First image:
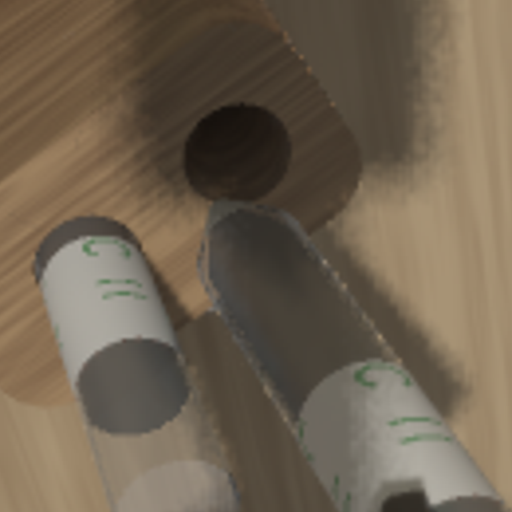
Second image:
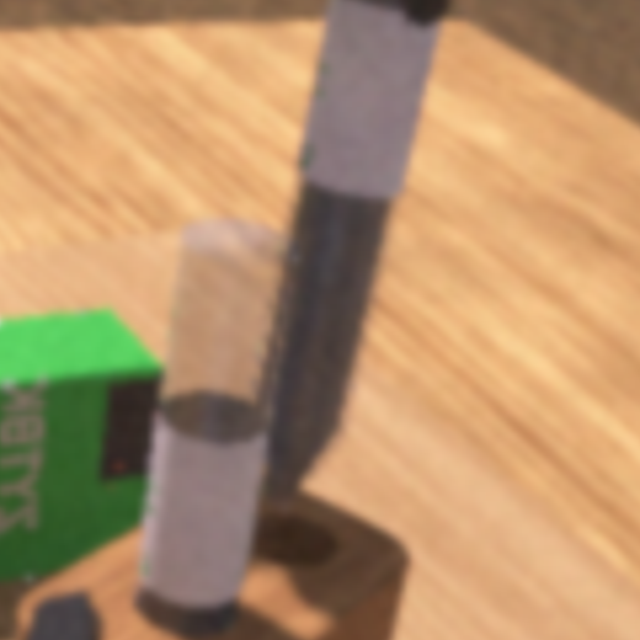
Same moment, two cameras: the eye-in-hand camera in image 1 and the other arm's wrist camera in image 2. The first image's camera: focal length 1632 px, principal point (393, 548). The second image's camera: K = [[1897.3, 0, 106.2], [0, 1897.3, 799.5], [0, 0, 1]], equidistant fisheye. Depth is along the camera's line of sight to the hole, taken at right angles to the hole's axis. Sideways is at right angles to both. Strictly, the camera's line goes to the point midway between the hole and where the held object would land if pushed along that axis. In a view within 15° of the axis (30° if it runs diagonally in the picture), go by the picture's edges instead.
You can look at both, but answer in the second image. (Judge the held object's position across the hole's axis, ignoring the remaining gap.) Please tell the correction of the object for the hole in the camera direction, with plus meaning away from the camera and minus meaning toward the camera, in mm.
+4.5 mm
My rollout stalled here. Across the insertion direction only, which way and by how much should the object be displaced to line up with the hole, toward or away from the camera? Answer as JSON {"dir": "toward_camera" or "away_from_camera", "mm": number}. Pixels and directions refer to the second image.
{"dir": "away_from_camera", "mm": 4.5}
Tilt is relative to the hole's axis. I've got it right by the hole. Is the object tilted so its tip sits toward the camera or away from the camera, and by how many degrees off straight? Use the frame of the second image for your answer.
Tip toward the camera, 3°
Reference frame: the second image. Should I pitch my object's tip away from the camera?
Yes.
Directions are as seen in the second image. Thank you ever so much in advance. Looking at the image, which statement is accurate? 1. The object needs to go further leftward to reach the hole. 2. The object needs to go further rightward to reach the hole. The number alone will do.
2
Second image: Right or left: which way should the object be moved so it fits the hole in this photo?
right
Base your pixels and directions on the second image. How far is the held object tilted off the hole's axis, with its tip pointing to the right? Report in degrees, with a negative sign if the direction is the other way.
-3
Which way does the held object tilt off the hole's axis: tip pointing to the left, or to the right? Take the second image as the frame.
Left
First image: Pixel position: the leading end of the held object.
(221, 211)
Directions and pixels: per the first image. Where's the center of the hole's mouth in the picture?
(237, 155)
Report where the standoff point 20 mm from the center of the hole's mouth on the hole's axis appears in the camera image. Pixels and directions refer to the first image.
(278, 232)
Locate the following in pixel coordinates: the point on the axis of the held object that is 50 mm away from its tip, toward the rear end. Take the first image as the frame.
(369, 431)
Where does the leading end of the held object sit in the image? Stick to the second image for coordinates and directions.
(277, 502)
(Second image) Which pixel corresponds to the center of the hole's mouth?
(288, 540)
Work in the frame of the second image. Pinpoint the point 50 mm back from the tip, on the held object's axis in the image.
(354, 157)
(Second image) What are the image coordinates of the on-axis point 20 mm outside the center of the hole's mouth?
(310, 416)
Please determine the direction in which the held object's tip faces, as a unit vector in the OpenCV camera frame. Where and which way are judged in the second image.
[-0.15, 0.78, 0.61]
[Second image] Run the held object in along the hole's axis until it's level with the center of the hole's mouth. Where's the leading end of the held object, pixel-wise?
(268, 554)
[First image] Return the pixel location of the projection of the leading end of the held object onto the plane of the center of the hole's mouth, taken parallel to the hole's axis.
(205, 180)
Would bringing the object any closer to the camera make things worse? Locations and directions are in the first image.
No
